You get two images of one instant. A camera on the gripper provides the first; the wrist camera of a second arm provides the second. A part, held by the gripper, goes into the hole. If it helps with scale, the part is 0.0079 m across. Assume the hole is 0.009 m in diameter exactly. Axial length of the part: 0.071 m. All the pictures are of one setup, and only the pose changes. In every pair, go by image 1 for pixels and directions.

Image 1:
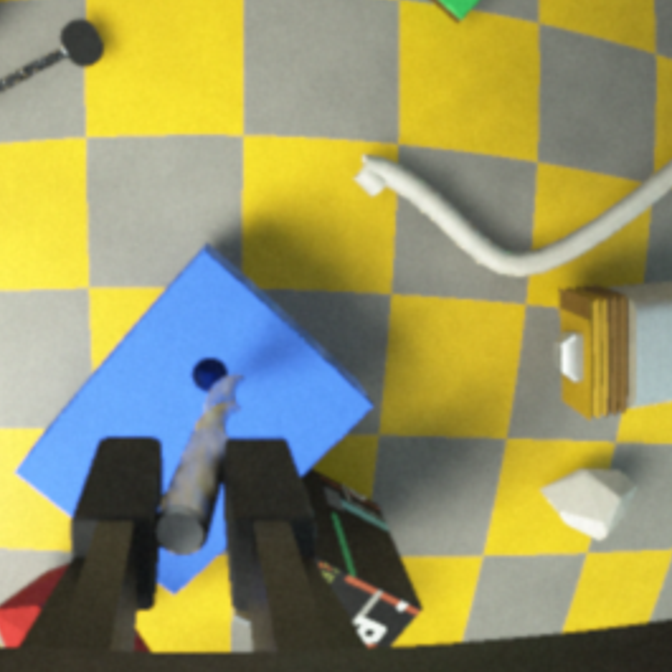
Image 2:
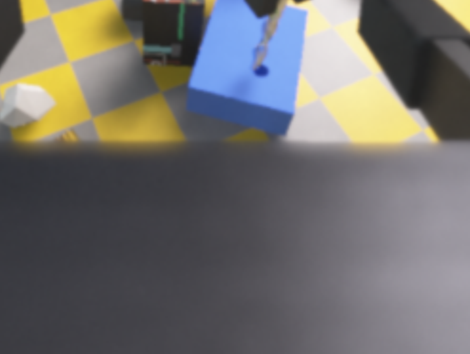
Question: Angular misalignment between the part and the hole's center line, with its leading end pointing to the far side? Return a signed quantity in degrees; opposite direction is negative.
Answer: 0
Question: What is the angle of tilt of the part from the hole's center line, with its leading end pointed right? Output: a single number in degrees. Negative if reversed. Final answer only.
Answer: 6
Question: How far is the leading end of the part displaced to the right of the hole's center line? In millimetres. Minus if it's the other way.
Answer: 4.8
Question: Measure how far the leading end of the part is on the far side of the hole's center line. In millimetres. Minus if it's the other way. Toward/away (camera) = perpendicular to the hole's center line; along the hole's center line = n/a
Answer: 0.7

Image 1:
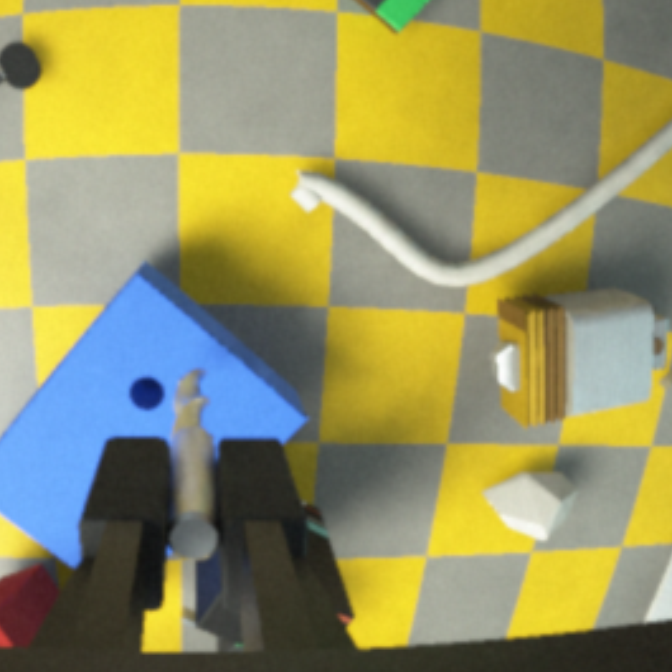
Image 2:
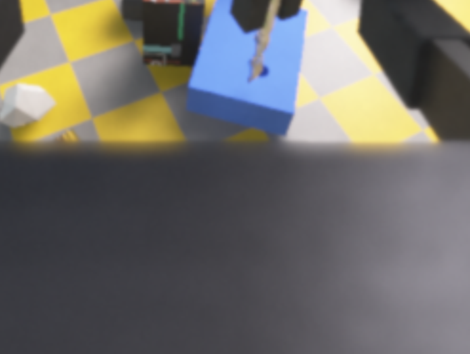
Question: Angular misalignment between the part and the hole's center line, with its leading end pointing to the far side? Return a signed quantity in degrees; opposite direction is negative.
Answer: 0
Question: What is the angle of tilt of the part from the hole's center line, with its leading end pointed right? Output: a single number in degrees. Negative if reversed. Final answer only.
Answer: 0
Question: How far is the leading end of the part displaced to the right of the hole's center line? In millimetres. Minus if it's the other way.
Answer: 10.4
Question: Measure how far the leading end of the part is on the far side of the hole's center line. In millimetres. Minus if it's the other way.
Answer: -8.0
